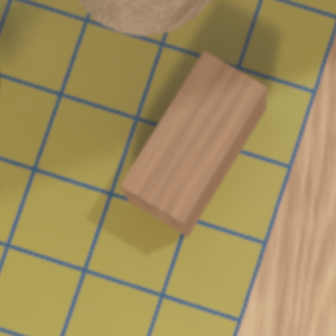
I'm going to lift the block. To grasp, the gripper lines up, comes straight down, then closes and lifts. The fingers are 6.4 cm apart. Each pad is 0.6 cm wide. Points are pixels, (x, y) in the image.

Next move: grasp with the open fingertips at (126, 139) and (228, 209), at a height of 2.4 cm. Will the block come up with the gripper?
Yes
